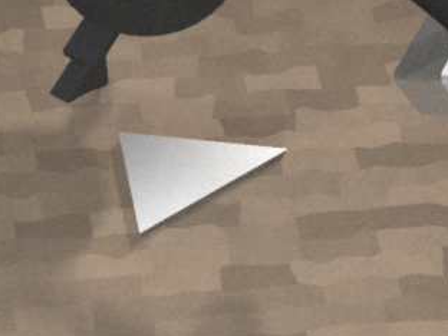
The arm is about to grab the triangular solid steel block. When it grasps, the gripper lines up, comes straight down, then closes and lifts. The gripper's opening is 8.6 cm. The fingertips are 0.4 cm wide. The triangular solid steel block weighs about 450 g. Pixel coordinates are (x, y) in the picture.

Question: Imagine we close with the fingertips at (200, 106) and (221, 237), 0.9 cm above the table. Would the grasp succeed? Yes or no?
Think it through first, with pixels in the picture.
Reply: Way in: clear.
The fingers overlap it by 0.9 cm from their tips.
Width at the pads: 3.2 cm
Once gripped, the pads press on it about 20° from head-on.
Weight: about 450 g
Center of mass: (181, 174), 1.8 cm horizontally from the middle of where it's gripped
The pads can hold that.
Answer: Yes
